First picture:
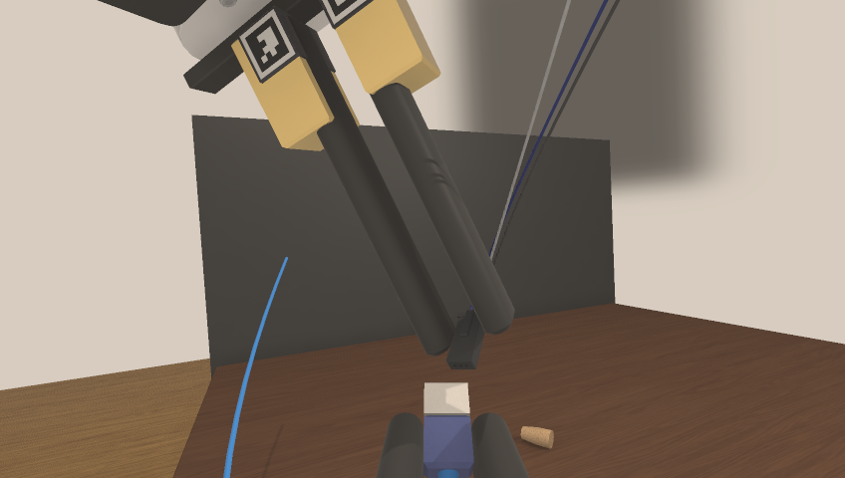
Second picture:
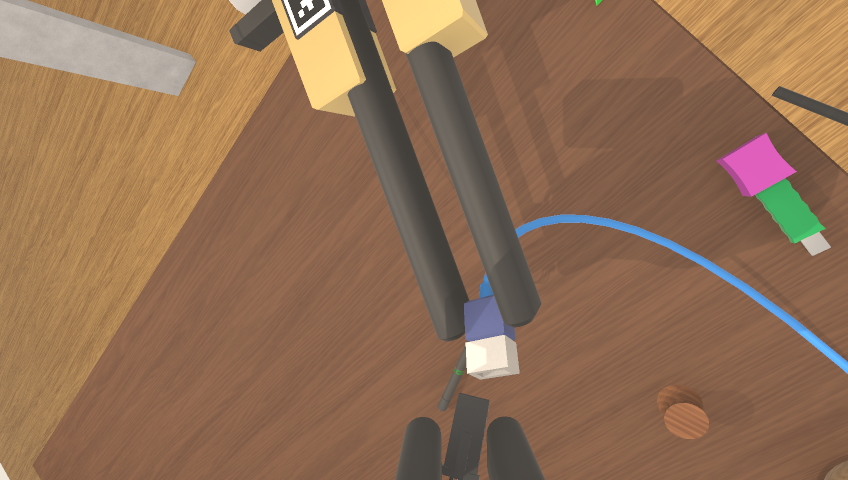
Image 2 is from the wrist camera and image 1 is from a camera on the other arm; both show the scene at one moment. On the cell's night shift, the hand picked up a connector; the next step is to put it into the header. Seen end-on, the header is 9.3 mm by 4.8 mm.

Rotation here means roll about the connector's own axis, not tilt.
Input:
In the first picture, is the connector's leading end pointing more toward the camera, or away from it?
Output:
Toward

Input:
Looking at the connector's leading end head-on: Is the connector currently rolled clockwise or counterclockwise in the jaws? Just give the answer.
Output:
Clockwise

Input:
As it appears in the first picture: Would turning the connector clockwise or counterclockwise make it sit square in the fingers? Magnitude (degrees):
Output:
7° counterclockwise

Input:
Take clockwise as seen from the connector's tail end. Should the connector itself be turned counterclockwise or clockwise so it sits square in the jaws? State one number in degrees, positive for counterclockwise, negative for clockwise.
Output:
-7
